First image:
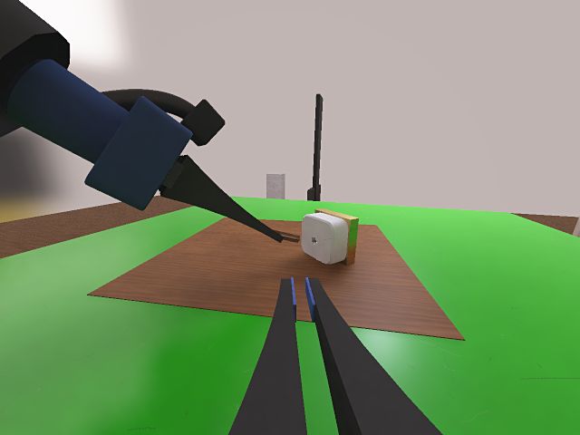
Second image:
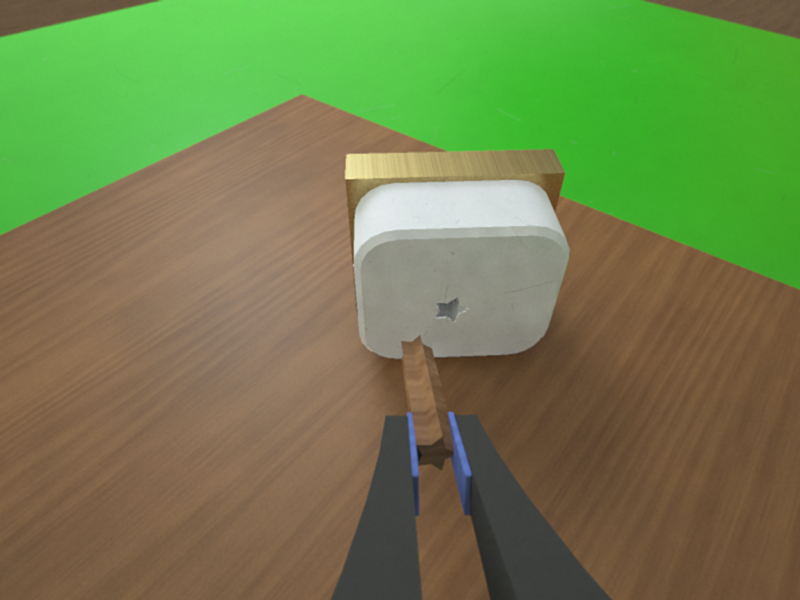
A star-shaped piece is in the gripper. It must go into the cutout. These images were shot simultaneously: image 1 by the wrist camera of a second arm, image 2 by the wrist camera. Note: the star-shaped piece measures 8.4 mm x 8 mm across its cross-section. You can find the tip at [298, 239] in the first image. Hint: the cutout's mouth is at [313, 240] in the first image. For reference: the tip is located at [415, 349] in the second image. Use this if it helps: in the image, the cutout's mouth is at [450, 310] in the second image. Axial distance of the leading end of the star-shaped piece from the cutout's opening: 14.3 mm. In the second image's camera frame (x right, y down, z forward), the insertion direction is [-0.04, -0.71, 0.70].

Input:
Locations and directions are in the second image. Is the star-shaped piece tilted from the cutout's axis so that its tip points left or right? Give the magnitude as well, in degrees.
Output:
Left, 4 degrees
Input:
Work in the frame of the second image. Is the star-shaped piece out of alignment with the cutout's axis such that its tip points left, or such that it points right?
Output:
Left
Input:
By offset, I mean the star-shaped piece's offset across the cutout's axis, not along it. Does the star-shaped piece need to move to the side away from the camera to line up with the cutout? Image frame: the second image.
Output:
Yes
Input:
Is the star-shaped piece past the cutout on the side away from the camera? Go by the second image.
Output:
No
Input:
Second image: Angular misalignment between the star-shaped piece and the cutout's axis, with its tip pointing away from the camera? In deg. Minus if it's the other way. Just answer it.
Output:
20
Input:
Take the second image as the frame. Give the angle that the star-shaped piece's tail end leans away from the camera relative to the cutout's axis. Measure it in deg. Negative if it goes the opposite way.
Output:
-20
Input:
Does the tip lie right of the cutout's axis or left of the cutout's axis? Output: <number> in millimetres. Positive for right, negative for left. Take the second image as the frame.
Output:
-10.6
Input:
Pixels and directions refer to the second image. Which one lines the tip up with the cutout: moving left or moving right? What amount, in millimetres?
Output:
Right, 10.6 mm
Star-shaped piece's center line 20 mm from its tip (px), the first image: [284, 236]
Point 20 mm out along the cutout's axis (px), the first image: [299, 243]
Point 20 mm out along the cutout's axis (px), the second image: [459, 368]
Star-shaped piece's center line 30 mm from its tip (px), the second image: [429, 422]
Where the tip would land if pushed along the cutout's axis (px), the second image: [411, 308]
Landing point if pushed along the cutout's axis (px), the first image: [308, 237]
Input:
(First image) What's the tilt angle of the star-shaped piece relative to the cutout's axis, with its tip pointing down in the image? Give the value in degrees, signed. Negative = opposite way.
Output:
18
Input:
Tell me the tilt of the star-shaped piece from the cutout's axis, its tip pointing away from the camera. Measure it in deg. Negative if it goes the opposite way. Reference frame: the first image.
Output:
10
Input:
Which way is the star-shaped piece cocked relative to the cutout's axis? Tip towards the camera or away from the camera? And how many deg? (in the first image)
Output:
Away, 10 degrees
